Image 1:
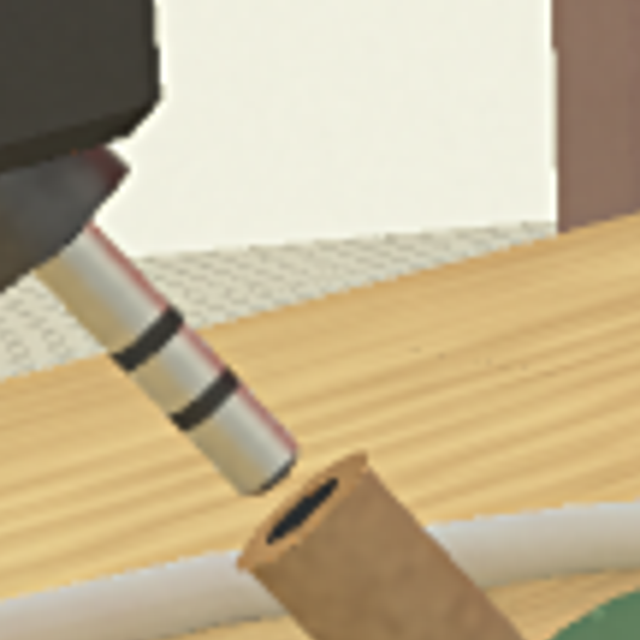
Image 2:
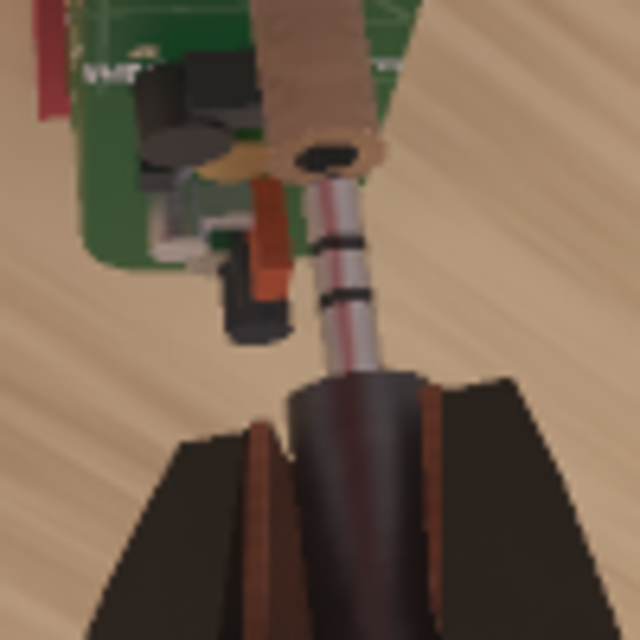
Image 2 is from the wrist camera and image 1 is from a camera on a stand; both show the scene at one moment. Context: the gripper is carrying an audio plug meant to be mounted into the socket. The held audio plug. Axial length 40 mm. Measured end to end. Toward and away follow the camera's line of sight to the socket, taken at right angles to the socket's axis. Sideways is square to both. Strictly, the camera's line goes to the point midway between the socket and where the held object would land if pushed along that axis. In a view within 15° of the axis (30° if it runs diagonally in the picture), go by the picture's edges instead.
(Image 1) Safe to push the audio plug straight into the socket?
Yes. It's lined up and straight, so push it straight in.
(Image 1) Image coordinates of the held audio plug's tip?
(277, 477)
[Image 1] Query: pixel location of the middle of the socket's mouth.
(302, 512)
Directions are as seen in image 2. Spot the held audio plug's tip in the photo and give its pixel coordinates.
(329, 182)
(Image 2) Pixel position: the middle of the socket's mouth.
(326, 157)
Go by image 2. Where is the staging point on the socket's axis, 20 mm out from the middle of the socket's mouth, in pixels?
(369, 462)
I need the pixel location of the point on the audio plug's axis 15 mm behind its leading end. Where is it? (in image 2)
(360, 411)
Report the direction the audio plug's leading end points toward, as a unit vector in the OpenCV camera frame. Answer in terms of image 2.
[-0.13, -0.93, 0.35]
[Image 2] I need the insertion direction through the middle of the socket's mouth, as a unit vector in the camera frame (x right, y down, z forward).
[-0.13, -0.93, 0.35]
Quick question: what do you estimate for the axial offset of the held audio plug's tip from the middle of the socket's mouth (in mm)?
1.8
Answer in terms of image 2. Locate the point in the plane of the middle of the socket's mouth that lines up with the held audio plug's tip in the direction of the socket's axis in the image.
(325, 155)
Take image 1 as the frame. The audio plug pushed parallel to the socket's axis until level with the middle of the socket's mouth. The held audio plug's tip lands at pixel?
(305, 508)
